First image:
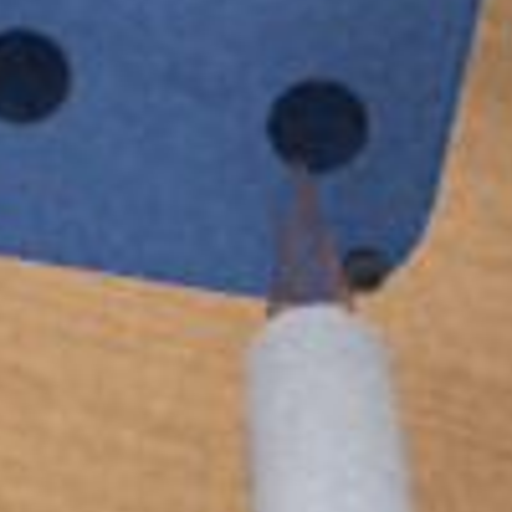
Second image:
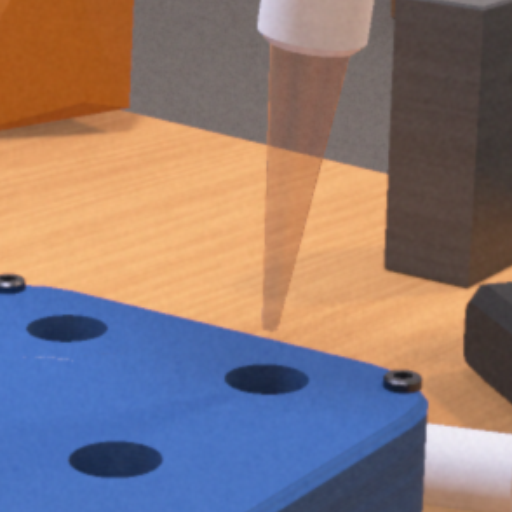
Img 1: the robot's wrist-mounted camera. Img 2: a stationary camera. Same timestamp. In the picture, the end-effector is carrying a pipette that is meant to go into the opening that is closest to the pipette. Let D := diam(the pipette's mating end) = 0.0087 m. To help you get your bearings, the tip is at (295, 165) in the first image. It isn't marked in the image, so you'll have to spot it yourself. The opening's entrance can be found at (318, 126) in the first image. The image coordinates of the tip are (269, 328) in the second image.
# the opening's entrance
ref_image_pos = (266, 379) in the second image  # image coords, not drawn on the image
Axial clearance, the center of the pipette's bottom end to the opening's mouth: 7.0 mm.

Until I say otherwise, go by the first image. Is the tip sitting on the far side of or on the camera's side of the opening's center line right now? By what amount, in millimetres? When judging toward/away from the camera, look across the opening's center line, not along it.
1 mm to the far side
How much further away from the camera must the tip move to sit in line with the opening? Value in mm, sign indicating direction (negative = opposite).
-1
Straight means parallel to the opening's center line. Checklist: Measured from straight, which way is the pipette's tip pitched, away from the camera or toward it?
The tip is pitched 6° toward the camera.
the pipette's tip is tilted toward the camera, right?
yes
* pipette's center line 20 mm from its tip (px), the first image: (306, 279)
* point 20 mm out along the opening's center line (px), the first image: (328, 209)
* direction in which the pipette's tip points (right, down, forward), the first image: [0.03, -0.45, 0.89]
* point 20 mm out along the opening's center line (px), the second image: (271, 208)
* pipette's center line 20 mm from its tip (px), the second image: (294, 156)
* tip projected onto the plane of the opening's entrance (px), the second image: (268, 387)
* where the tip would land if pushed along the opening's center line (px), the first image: (292, 137)
